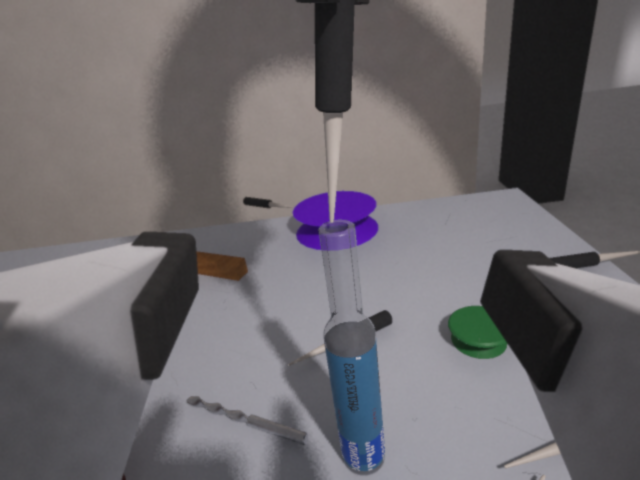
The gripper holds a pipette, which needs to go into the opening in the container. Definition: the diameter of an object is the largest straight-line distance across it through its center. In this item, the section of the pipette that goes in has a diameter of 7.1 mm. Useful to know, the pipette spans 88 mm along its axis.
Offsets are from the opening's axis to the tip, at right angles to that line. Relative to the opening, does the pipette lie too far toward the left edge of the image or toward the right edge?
It lies too far toward the left edge.

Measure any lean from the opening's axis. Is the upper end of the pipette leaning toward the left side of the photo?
No
